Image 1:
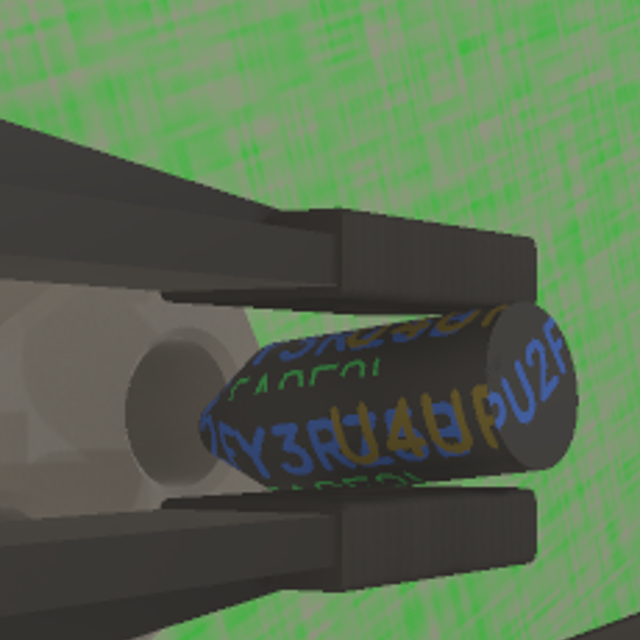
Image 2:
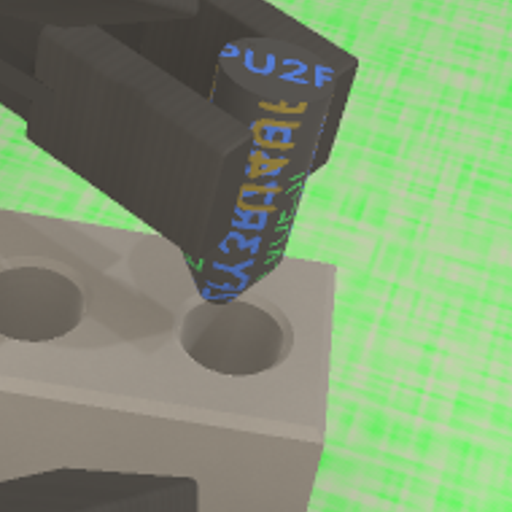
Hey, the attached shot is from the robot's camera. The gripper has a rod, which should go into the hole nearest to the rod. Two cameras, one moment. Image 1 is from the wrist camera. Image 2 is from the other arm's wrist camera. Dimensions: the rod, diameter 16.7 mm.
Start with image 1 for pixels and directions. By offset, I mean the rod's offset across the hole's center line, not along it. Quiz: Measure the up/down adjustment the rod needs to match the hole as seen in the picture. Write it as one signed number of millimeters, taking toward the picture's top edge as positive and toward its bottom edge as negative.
+1.8 mm
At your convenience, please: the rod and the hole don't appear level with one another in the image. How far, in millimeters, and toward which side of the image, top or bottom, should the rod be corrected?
Toward the top, 1.8 mm
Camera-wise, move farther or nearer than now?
Farther
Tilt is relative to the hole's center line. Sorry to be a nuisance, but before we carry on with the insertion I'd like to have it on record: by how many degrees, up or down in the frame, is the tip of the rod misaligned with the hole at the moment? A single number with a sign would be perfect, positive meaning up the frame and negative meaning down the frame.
-7°
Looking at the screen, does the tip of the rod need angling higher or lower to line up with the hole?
Higher
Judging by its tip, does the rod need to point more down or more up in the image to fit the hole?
up
